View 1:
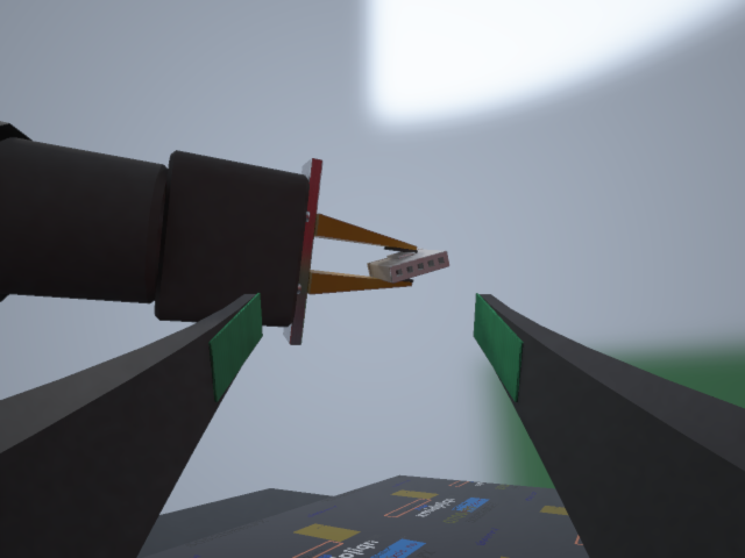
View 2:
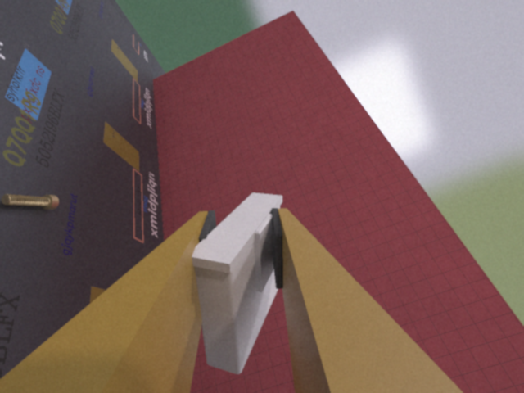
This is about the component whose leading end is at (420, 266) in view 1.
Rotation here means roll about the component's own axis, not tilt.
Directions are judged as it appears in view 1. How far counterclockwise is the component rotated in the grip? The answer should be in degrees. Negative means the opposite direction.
21
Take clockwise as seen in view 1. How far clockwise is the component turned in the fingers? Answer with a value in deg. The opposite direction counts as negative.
-21
